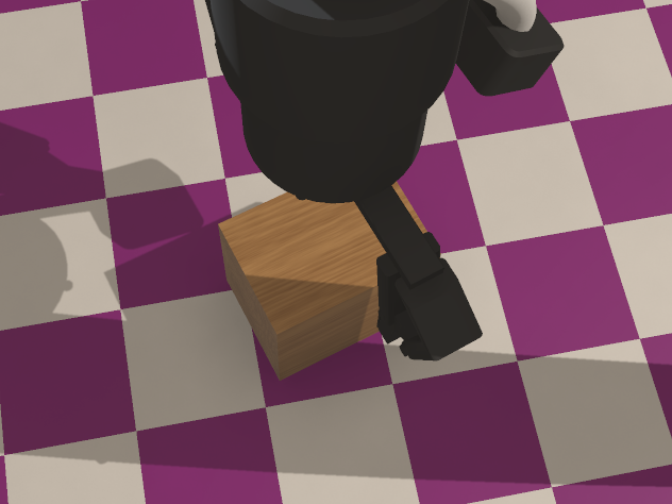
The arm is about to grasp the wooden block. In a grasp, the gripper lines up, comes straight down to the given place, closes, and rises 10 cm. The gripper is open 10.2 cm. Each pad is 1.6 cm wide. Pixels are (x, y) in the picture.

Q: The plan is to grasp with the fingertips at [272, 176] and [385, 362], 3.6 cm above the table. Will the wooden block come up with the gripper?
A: Yes
